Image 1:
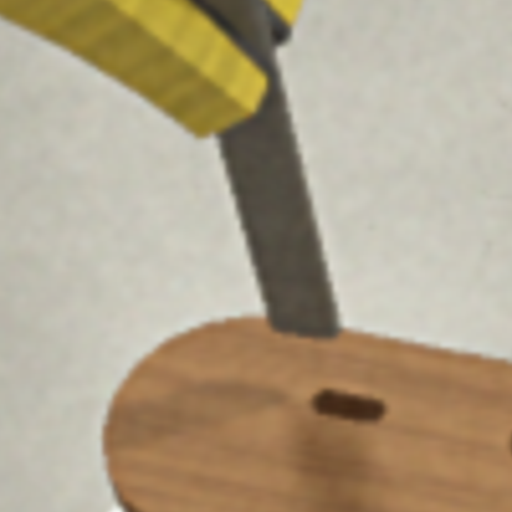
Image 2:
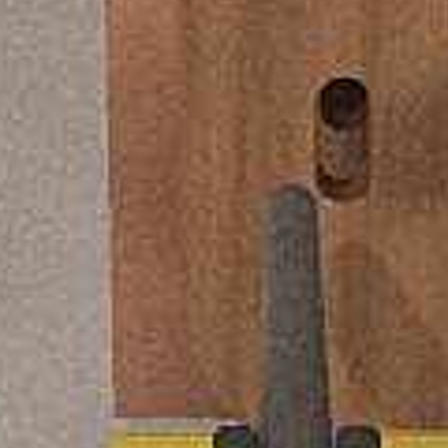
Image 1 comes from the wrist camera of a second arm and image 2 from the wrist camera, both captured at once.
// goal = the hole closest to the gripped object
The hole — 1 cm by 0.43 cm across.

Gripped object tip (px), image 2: (290, 245)
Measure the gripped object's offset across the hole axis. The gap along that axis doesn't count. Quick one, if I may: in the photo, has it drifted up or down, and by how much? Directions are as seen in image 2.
Down, 5.7 mm
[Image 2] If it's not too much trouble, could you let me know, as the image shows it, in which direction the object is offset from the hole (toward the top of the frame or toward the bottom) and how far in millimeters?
Toward the bottom of the frame, 5.7 mm
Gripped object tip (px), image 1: (305, 326)
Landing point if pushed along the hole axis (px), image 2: (293, 211)
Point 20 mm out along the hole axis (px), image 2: (343, 211)
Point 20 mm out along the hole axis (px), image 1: (328, 295)
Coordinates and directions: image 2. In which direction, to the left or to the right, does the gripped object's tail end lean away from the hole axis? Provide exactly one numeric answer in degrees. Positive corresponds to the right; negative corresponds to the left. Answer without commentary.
+2
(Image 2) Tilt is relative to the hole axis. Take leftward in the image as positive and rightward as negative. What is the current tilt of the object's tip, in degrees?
2°
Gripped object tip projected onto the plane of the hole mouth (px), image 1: (315, 376)
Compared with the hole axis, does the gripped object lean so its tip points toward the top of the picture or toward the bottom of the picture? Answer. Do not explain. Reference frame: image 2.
Up
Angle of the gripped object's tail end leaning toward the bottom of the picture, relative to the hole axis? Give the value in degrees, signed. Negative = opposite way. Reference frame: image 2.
+2
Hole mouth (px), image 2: (343, 140)
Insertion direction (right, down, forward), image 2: [0.03, -0.24, 0.97]
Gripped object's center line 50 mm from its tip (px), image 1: (222, 7)
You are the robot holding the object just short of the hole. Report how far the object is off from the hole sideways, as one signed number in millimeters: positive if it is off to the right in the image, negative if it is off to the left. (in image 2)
-3.9 mm
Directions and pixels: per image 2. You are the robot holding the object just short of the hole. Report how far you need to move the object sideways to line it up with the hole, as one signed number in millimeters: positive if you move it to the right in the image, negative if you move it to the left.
+3.9 mm
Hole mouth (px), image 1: (348, 406)
